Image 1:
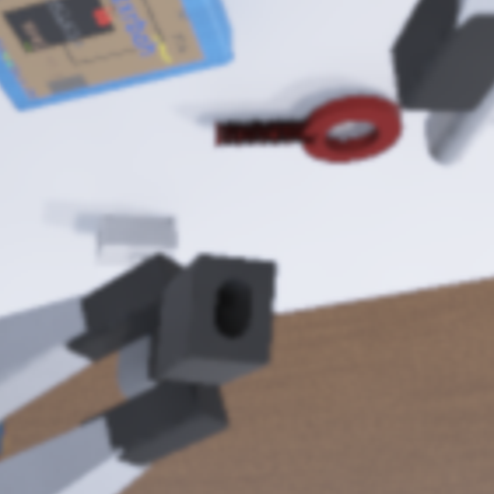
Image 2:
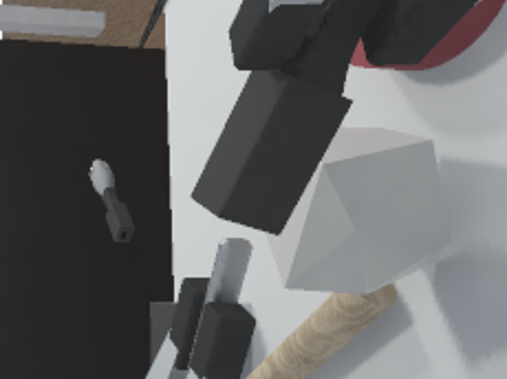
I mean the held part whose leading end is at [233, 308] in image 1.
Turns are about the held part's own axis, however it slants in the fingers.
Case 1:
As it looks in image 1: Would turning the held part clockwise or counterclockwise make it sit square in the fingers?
counterclockwise

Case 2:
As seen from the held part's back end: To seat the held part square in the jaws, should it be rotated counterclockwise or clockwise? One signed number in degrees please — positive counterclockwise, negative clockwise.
-14.6

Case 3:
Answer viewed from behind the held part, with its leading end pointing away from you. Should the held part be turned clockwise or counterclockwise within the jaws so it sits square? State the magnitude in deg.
clockwise, 14.6 degrees
